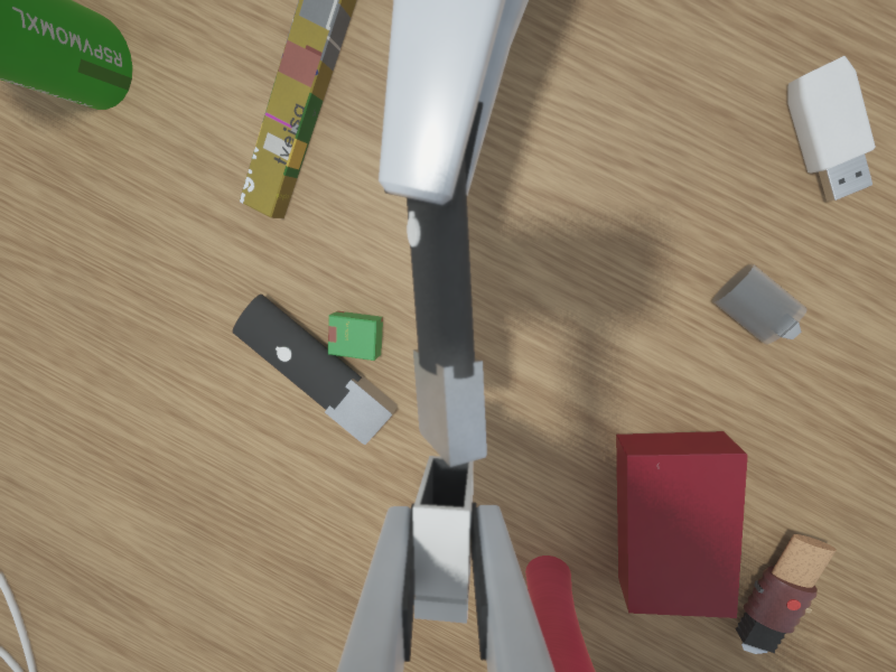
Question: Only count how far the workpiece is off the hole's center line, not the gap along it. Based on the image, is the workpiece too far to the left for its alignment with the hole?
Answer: No
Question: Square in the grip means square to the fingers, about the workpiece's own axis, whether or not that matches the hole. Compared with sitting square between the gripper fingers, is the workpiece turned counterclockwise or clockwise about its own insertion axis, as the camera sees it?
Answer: Counterclockwise
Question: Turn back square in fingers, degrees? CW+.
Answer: +29°
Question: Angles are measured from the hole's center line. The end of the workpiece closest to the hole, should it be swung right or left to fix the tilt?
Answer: It should be swung left.
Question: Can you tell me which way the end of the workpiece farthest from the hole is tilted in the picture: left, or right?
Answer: Left
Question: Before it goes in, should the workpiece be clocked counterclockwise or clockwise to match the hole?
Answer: clockwise
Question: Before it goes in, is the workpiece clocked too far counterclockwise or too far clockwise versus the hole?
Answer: counterclockwise
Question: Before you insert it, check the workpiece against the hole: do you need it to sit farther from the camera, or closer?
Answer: Closer
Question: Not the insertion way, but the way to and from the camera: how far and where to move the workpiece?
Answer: 6.5 mm closer to the camera
